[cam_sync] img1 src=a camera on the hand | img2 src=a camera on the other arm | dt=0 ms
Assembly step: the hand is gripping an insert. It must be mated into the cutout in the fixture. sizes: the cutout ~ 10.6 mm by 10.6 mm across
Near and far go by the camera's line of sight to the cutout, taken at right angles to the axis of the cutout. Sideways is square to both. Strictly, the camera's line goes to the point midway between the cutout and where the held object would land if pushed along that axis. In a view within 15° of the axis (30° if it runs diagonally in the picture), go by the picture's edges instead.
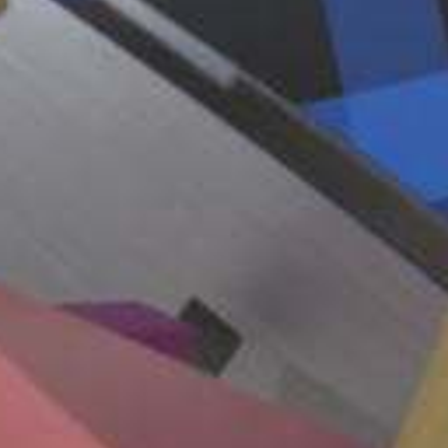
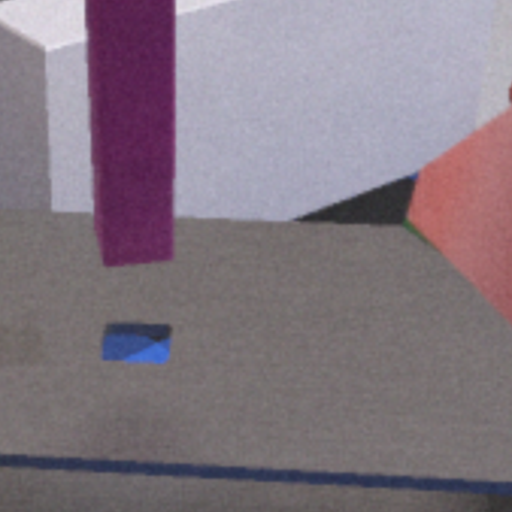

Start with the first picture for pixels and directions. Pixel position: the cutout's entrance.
(199,344)
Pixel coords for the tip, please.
(151,348)
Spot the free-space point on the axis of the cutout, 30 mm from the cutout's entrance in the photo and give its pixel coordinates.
(101,379)
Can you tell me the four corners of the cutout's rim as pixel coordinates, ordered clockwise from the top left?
(192,293), (245,338), (207,394), (156,349)
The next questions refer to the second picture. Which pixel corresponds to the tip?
(133,242)
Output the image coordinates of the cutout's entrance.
(136,342)
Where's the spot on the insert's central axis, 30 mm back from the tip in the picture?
(130,53)
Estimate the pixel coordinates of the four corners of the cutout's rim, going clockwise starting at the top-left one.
(105,321), (172,324), (167,363), (98,359)
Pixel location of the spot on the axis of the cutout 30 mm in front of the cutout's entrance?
(135,164)
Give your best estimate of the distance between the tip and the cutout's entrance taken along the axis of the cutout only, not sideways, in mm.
19 mm
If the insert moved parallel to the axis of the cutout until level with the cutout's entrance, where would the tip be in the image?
(134,353)
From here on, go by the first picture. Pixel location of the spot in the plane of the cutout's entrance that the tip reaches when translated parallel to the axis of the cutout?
(210,327)
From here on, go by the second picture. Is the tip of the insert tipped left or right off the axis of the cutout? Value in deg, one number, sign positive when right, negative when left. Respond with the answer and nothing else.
+1
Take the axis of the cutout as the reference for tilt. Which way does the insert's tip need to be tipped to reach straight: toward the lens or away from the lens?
Toward the lens, by 8°.
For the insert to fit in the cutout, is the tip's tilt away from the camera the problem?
Yes
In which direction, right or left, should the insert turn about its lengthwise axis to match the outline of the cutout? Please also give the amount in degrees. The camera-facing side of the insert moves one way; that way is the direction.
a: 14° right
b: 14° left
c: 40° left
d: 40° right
b
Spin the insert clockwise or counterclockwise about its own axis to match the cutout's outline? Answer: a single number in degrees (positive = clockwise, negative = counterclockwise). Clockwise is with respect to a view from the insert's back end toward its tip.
+14
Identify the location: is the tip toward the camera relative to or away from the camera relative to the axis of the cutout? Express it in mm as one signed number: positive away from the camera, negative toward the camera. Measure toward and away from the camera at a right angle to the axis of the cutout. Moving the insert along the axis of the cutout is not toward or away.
-3
